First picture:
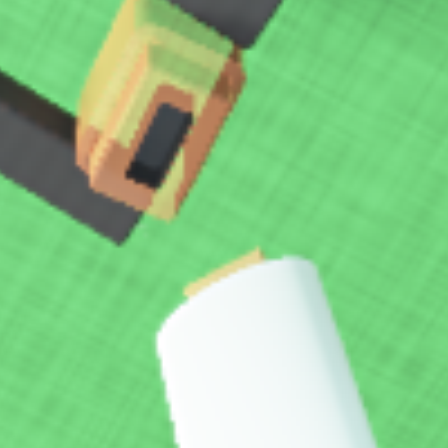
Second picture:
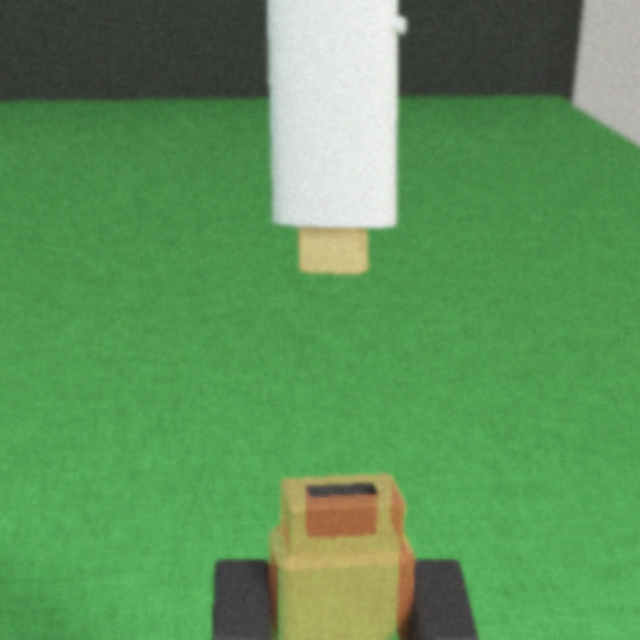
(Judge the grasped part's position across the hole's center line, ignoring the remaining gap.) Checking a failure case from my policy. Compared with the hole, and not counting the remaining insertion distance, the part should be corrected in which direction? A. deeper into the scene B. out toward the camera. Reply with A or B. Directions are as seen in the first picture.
B
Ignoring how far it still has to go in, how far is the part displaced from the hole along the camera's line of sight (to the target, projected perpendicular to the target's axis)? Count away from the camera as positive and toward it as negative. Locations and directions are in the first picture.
+2.6 mm
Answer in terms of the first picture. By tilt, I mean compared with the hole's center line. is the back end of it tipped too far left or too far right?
right
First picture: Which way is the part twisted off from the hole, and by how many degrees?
Clockwise, 36°
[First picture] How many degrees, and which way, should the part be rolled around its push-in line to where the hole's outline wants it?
36° counterclockwise.
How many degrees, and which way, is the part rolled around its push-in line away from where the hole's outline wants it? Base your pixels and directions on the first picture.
36° clockwise.
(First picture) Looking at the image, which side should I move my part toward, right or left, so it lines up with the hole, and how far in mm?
Left, 6.1 mm
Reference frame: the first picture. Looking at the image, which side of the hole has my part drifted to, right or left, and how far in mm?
Right, 6.1 mm
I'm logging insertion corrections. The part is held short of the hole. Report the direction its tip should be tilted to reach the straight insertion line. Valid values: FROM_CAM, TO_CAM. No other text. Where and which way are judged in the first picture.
FROM_CAM
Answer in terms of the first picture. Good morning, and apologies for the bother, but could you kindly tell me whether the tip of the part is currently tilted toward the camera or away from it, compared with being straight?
Toward
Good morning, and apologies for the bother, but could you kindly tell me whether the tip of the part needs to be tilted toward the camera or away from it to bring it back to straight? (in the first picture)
Away
